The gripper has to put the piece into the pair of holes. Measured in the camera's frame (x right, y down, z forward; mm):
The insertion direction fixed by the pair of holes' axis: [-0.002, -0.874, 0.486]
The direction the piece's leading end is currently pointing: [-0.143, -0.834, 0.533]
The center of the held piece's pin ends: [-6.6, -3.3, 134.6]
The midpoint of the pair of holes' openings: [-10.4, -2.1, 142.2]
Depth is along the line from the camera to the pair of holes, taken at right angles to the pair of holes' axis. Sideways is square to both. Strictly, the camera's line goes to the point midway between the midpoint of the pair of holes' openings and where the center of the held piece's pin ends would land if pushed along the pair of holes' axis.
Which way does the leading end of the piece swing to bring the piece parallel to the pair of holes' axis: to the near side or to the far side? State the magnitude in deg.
4° to the near side
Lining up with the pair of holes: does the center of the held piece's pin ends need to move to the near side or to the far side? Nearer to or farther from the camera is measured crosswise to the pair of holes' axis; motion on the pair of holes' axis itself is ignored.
Far side
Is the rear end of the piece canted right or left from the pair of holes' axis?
Right
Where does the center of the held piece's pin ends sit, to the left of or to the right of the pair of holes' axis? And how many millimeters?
3.3 mm right
